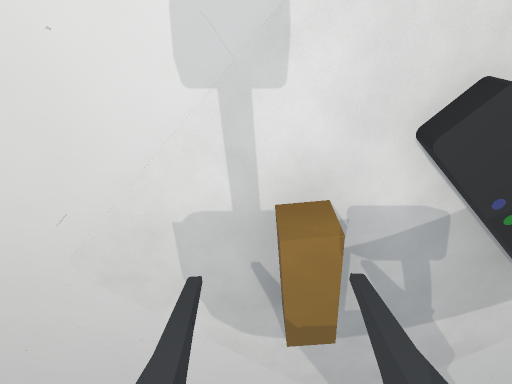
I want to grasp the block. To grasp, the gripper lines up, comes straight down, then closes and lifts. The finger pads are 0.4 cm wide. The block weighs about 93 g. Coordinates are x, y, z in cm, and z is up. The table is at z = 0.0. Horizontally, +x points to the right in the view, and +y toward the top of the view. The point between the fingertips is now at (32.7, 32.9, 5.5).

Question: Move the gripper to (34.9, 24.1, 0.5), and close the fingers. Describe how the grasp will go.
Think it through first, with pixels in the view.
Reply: Open fingertips: (252, 306) and (339, 304)
Their height above the table: 0.5 cm
Way in: clear.
The fingers overlap it by 2.8 cm from their tips.
Width at the pads: 3.2 cm
Once gripped, the pads press on it head-on.
Weight: about 93 g
Center of mass: (306, 278), 4.3 cm horizontally from the middle of where it's gripped
The pads can hold that.
Answer: It's held firmly, and lifts cleanly.

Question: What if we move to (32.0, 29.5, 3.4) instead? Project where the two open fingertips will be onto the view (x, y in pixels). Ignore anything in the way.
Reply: (200, 292) and (316, 289)

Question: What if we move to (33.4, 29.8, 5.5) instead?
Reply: (220, 321) and (351, 318)

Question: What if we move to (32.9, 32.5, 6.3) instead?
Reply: (204, 300) and (358, 297)

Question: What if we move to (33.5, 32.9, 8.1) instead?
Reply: (214, 333) and (393, 330)

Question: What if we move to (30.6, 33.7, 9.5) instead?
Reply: (110, 363) and (323, 359)
